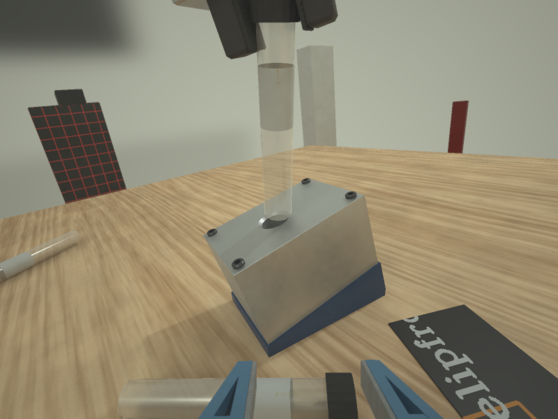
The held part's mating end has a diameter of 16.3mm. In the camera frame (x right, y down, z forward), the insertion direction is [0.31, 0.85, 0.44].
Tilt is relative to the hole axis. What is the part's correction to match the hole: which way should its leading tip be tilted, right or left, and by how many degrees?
Right, 16 degrees

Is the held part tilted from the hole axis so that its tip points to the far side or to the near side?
far side

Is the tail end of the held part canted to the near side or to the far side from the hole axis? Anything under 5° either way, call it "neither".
near side
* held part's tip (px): x=277, y=213
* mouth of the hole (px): x=273, y=219
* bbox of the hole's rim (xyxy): [260, 212, 286, 227]
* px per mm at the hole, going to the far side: 0.7
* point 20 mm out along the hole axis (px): x=263, y=191
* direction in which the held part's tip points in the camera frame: [0.01, 0.82, 0.57]
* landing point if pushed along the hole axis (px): x=280, y=219
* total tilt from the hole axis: 19°
